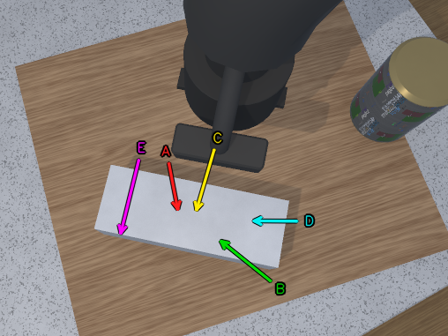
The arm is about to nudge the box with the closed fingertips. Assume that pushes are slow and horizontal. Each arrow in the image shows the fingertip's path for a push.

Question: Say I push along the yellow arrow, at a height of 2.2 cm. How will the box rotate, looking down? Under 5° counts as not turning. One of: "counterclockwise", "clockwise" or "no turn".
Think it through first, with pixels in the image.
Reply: The push goes from (214, 149) to (196, 209).
In the image, it goes mostly down.
The center of mass is at (192, 218).
The push's line passes through the center of mass.
Pushing down, through the center of mass, slides it with almost no turn.
Answer: no turn
